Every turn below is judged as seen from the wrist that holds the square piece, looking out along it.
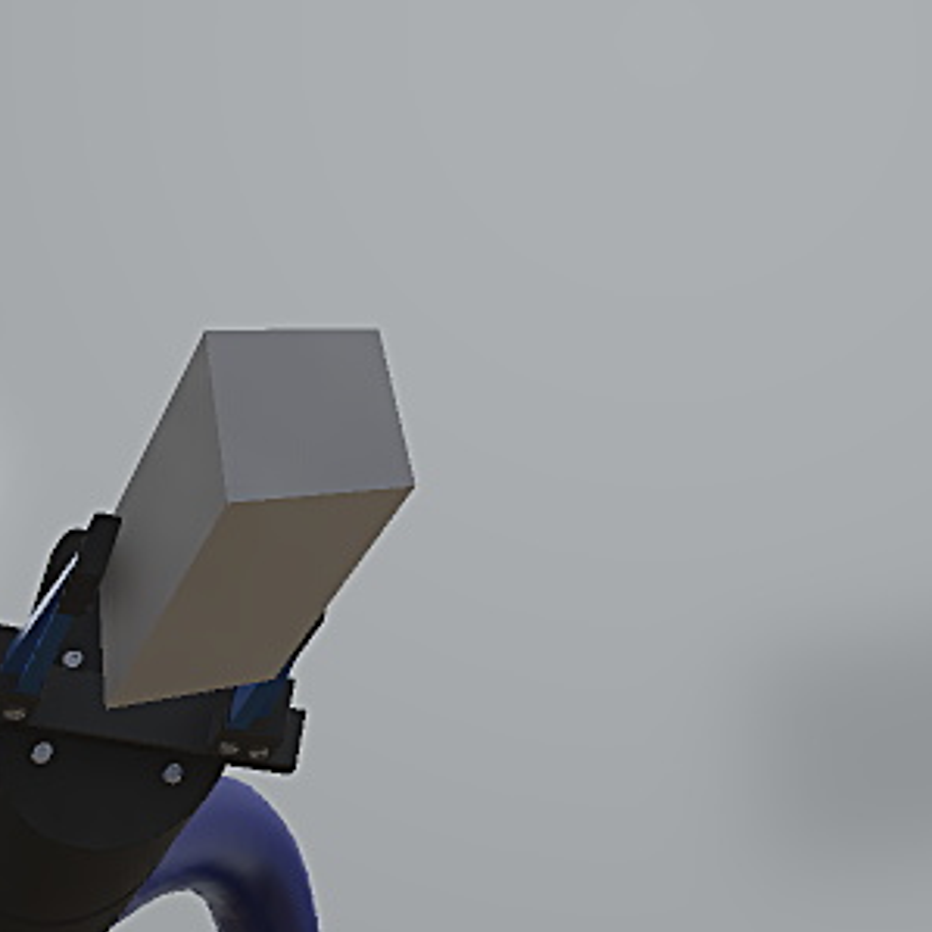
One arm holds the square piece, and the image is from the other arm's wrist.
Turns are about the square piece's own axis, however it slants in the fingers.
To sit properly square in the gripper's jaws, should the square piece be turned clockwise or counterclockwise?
counterclockwise
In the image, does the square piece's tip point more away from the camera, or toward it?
toward
